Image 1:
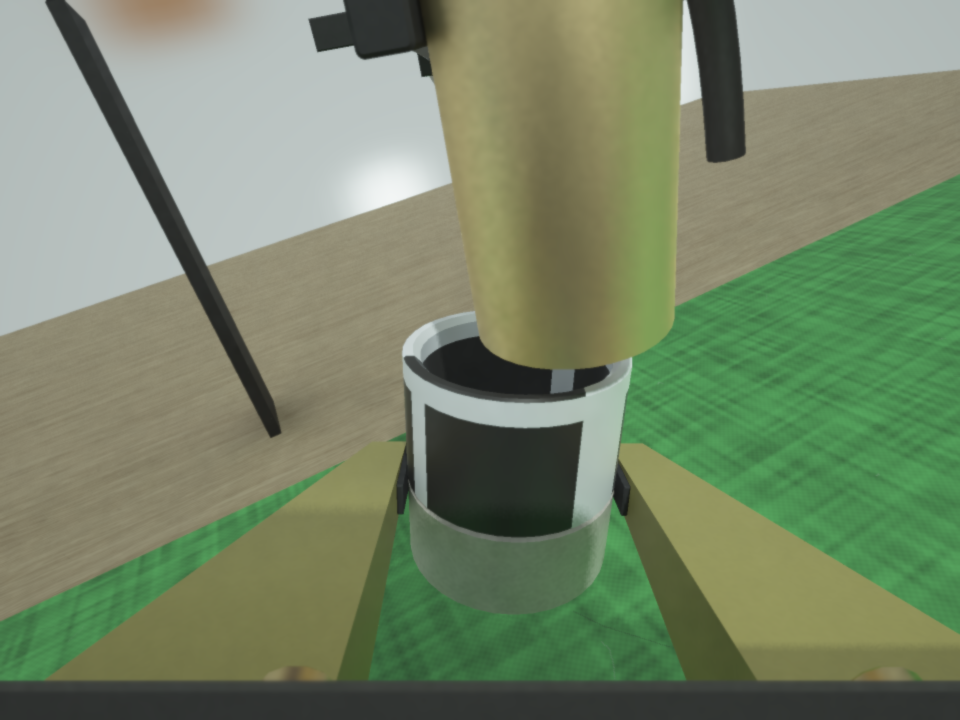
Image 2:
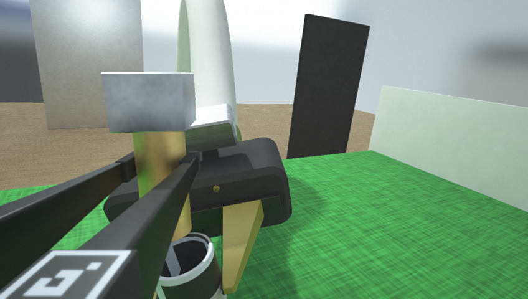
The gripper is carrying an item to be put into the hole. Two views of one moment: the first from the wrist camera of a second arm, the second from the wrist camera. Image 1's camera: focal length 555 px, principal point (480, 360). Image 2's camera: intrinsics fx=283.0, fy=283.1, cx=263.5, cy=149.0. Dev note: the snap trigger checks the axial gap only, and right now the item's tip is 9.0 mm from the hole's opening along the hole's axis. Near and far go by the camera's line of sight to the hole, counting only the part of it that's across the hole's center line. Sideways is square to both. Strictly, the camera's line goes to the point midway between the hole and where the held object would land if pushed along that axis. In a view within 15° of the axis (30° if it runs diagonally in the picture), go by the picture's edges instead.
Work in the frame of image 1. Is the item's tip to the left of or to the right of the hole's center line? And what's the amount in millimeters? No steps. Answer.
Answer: 7.9 mm right

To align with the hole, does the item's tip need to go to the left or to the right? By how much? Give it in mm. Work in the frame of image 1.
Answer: 7.9 mm left

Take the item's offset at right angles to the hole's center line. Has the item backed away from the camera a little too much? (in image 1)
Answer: No

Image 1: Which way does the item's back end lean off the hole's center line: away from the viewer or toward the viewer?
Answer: toward

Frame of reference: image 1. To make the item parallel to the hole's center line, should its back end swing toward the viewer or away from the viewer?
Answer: away

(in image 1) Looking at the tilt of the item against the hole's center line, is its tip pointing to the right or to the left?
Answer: right

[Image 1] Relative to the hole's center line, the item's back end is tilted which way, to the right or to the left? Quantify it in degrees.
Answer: 9.0 degrees left

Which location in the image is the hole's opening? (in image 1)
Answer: (516, 346)

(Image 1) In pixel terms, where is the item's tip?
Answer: (573, 317)

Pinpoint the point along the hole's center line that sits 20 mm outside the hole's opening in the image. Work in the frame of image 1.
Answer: (522, 218)

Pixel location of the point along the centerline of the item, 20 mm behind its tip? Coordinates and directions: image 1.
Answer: (561, 164)

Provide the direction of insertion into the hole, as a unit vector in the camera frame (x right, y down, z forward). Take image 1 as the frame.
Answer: [-0.02, 0.91, 0.42]

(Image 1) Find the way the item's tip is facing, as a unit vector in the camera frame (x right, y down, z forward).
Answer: [0.15, 0.84, 0.51]

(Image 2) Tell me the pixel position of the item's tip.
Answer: (168, 230)

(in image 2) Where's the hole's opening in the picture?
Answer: (180, 253)

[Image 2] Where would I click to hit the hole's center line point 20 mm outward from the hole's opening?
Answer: (169, 224)

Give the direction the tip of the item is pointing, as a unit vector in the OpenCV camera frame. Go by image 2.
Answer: [0.00, 0.97, 0.26]

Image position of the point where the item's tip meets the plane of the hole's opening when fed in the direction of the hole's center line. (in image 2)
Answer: (172, 242)

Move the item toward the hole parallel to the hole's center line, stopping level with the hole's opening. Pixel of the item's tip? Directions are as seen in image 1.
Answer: (567, 377)
